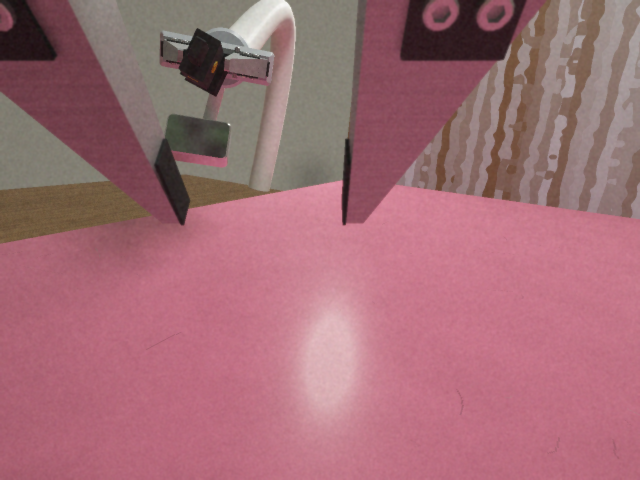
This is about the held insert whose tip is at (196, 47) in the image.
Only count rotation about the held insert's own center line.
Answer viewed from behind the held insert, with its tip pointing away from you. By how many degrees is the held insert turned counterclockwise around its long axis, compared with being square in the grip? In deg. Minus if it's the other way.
18.6

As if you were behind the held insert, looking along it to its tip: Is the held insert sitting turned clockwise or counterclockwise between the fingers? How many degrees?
counterclockwise, 18.6°

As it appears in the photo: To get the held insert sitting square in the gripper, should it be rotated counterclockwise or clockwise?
counterclockwise

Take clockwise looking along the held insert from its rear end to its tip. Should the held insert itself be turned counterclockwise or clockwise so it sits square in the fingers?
clockwise
